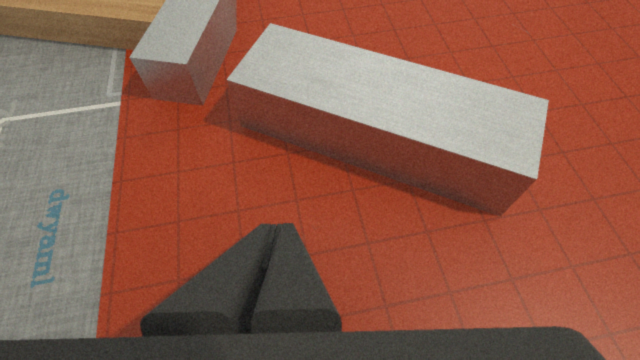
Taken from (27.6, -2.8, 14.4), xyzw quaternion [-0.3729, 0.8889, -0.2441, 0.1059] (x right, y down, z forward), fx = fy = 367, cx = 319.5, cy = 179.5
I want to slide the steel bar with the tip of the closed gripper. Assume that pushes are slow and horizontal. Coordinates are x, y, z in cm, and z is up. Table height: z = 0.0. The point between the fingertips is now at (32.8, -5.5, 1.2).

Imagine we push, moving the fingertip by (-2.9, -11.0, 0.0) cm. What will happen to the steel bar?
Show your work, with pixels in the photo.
The push goes from (277, 231) to (497, 119).
In the photo, it goes mostly right.
The center of mass is at (378, 114). Projected to the push's height, it's at (377, 120).
The push's line passes below the center of mass.
Pushing right, below the center of mass, turns it counterclockwise.
Answer: It slides, and turns counterclockwise by about 30° (seen from above).
